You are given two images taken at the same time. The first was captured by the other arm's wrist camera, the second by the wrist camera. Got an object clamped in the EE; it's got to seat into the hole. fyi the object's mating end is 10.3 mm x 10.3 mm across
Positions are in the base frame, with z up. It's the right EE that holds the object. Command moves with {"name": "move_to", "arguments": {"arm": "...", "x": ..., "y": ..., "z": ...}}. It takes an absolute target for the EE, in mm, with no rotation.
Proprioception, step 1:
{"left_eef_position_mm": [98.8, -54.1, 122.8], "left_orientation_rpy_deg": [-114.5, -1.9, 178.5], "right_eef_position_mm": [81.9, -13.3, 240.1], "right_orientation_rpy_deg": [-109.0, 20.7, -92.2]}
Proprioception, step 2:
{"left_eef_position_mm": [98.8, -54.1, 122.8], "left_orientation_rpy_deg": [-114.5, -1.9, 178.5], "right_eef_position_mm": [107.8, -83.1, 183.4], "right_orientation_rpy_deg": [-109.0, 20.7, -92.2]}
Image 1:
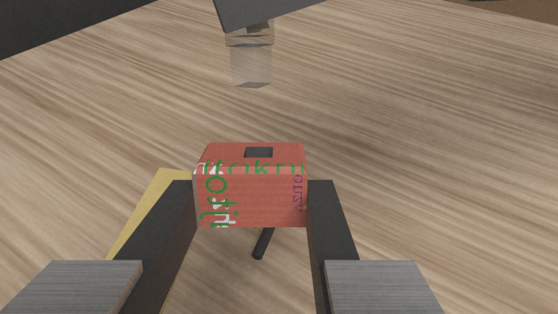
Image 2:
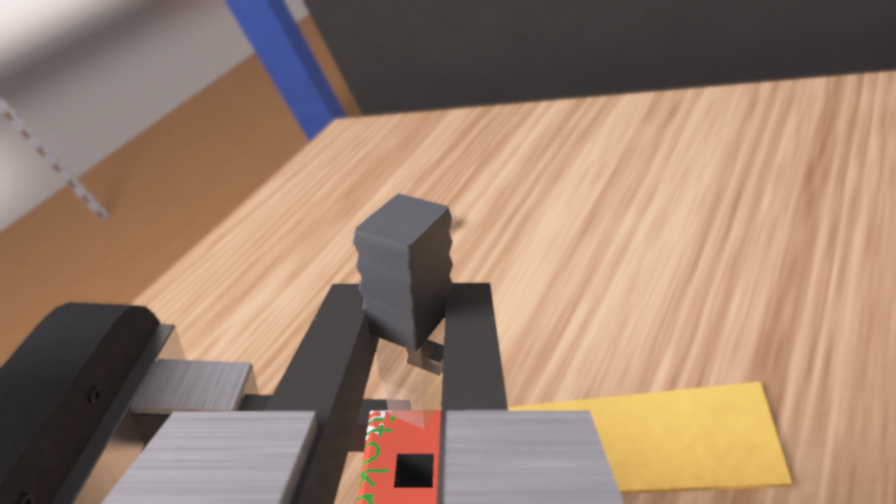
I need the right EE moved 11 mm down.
{"name": "move_to", "arguments": {"arm": "right", "x": 107.8, "y": -83.1, "z": 172.4}}
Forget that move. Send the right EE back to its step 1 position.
{"name": "move_to", "arguments": {"arm": "right", "x": 81.9, "y": -13.3, "z": 240.1}}
